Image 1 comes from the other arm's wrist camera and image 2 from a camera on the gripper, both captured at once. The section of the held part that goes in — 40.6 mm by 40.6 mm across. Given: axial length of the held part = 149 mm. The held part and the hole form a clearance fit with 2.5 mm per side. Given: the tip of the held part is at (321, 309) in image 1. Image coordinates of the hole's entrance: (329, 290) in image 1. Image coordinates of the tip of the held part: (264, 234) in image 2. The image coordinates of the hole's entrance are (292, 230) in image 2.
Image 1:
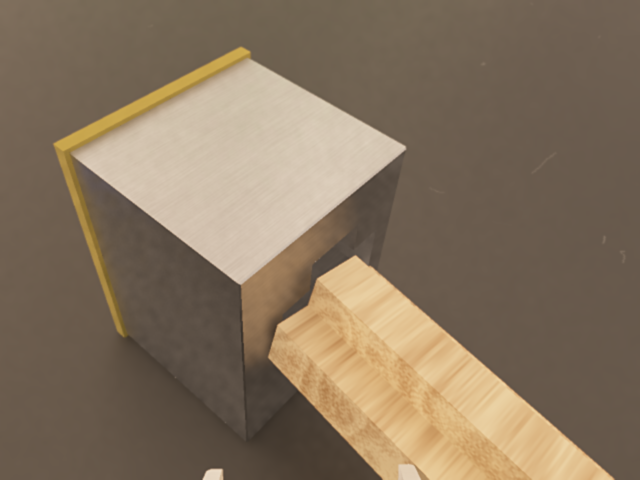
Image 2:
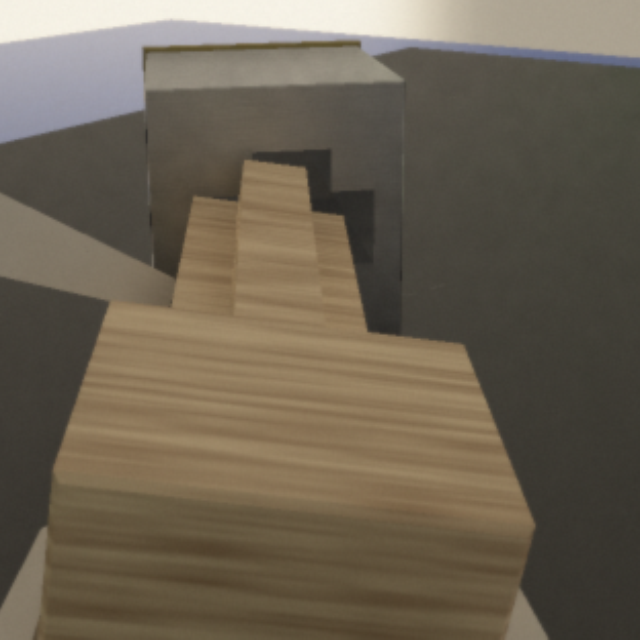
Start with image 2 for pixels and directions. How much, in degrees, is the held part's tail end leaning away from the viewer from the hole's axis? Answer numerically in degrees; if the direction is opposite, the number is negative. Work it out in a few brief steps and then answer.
If it were straight, the held part would be seen about 20° from end-on
It's seen about 22° from end-on
Its tail end leans 22 - 20 = 2° away from the viewer, so its tip points toward the viewer
Answer: 2
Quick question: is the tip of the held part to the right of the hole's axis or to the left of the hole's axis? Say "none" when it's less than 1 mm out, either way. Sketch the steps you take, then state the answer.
Tip at (264, 234), hole at (292, 230)
Gap along the axis ≈ 3.2 mm
Pushed straight in, it lands at (263, 230)
Its miss has a component of 27.4 px to the left
Scale that way ≈ 3.63 px/mm
Offset = 27.4 / 3.63 = 7.5 mm
Answer: left
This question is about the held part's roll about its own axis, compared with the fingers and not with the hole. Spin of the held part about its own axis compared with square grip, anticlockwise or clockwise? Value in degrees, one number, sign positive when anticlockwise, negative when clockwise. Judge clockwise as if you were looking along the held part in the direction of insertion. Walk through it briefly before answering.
Across its tip, its midline runs from (190, 224) to (338, 243)
Square in the fingers, that would run from (189, 235) to (339, 232)
So it's rolled about 9° clockwise
Answer: -9
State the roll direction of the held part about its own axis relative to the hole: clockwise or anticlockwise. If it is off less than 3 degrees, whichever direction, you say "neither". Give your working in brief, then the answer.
Across its tip, its midline runs from (190, 224) to (338, 243)
Matched to the hole, that would run from (189, 235) to (339, 232)
So it's rolled about 9° clockwise
Answer: clockwise
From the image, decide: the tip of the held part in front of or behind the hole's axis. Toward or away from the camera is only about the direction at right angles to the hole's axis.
in front
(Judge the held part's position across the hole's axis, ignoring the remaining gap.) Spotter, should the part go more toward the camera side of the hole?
No
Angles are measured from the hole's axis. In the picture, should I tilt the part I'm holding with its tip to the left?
Yes
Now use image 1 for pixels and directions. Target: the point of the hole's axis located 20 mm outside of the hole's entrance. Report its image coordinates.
(379, 325)
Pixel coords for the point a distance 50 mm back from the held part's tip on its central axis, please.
(444, 428)
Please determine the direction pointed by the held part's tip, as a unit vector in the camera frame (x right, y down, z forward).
[-0.69, -0.61, 0.39]
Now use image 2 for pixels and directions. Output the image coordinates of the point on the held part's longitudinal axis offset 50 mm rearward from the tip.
(264, 320)
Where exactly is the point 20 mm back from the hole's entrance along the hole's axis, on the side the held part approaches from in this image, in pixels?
(303, 256)
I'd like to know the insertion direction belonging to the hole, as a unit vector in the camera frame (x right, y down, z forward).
[-0.12, -0.24, 0.96]
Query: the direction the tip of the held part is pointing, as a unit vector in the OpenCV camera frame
[-0.01, -0.30, 0.95]
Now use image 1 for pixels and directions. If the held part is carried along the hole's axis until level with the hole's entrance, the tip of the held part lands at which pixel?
(313, 304)
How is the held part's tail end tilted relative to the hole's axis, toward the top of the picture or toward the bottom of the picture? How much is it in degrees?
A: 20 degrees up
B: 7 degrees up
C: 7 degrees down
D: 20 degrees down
C
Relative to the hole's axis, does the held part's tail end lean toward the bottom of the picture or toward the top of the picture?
down
